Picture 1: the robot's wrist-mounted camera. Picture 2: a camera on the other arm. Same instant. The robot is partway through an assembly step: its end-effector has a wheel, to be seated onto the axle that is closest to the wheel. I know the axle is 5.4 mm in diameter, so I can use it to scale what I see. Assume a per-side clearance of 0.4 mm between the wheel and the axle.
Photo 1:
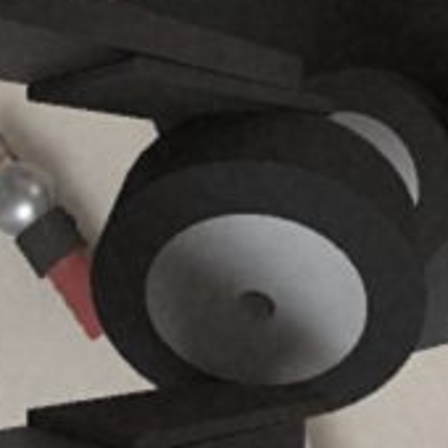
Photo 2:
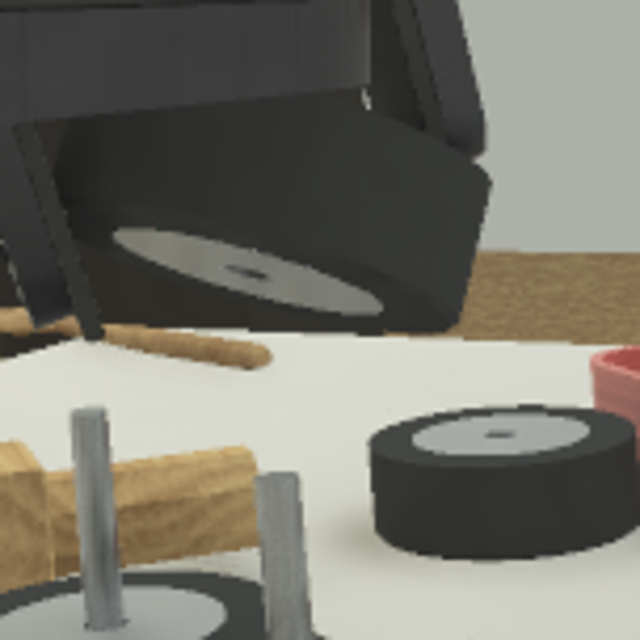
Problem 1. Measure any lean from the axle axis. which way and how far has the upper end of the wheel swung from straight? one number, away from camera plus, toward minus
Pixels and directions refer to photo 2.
+17°
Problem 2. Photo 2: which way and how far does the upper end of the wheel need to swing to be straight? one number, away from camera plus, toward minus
-17°
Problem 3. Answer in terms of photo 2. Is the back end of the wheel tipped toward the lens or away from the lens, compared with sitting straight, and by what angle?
Away from the lens, 17°
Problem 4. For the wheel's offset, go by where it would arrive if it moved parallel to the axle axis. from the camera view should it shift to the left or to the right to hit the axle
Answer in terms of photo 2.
to the right
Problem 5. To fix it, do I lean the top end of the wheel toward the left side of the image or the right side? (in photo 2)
Left side
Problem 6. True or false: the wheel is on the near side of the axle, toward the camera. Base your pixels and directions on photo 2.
False
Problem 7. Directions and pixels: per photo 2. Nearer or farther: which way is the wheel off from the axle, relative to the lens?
Farther
